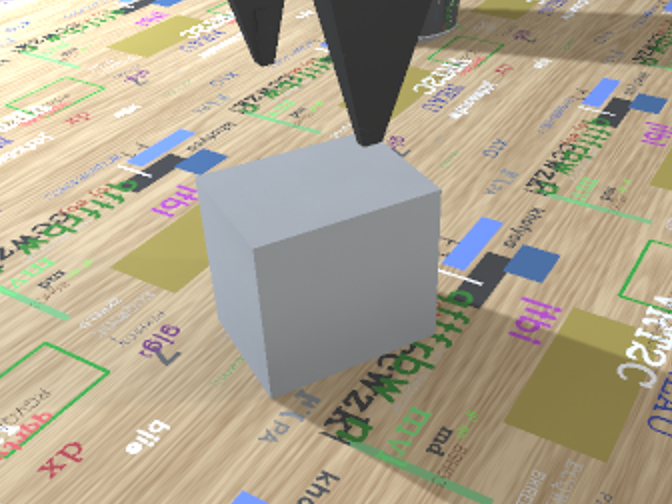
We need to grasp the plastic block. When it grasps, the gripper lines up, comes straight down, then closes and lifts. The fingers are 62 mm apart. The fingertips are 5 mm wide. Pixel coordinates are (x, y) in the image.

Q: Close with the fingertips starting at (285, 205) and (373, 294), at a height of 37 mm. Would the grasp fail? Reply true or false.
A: false
